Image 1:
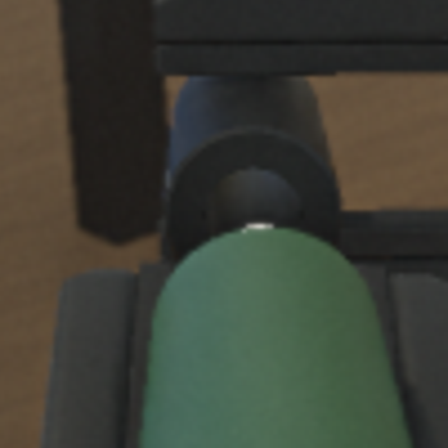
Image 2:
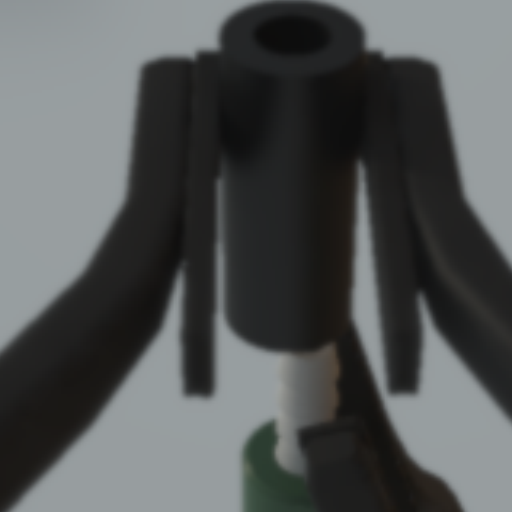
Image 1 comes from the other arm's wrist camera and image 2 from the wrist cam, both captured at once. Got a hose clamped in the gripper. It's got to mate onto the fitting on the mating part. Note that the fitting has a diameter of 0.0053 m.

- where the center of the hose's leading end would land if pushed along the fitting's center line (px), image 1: [254, 230]
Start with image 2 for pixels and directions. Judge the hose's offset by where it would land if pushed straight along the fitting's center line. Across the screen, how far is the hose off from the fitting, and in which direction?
1.7 mm to the left
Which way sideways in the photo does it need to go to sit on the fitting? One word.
right
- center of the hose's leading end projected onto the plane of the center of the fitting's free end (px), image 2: [287, 340]
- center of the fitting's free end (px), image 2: [308, 342]
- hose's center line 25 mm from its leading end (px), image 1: [247, 126]
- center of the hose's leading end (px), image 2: [288, 311]
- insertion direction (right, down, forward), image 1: [0.03, 0.17, -0.99]
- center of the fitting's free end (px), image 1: [259, 259]
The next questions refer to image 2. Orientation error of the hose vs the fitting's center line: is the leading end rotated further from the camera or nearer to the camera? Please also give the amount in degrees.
0 degrees
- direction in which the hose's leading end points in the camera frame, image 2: [-0.03, 0.90, 0.44]
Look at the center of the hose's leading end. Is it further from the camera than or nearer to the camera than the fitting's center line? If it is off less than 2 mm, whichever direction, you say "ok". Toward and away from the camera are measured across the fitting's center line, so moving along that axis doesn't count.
ok
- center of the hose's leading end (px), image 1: [253, 216]
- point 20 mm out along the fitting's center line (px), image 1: [253, 177]
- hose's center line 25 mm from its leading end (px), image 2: [292, 53]
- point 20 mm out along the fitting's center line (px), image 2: [314, 148]
